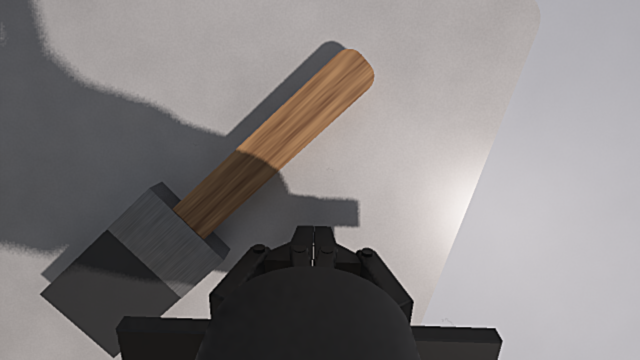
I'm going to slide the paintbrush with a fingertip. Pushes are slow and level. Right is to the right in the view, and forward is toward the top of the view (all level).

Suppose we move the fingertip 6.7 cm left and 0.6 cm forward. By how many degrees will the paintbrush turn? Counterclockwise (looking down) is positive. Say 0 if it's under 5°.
0
